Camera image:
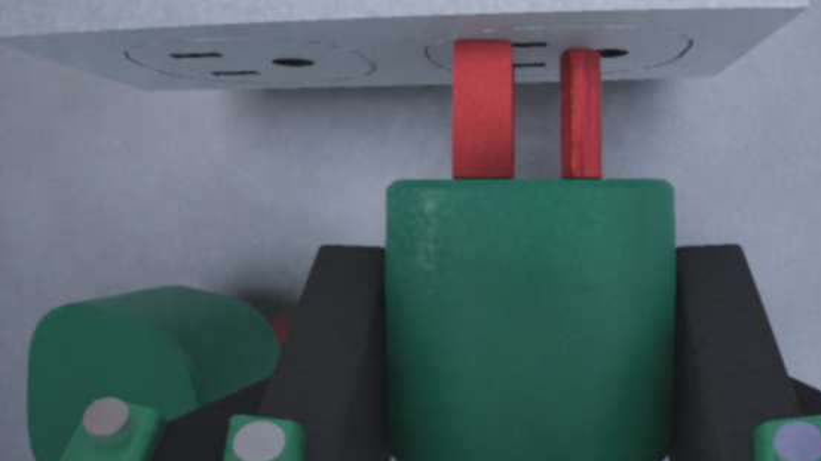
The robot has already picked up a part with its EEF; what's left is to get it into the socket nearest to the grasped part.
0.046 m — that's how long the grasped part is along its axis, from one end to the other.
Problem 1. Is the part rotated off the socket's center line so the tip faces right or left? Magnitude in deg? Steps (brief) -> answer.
Tip at [530, 51]
30 mm back along its center line: [530, 309]
If it were straight, that would be at [536, 309]
The difference has a component of 5.8 px left
At about 8.76 px/mm, that's 5.8 / 8.76 = 0.7 mm
Its back end leans asin(0.7 / 30) = 1° that way, so its tip points right
=> Right, 1°
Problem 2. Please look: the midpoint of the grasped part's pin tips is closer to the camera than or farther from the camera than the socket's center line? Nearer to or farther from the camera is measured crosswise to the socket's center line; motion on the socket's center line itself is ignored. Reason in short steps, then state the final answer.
Tip at [530, 51], socket at [558, 54]
Gap along the axis ≈ 0.4 mm
Pushed straight in, it lands at [530, 48]
Its miss has a component of 7.3 px closer to the camera
Scale that way ≈ 1.67 px/mm
Offset = 7.3 / 1.67 = 4.4 mm
=> Closer
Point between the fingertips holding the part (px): [530, 314]
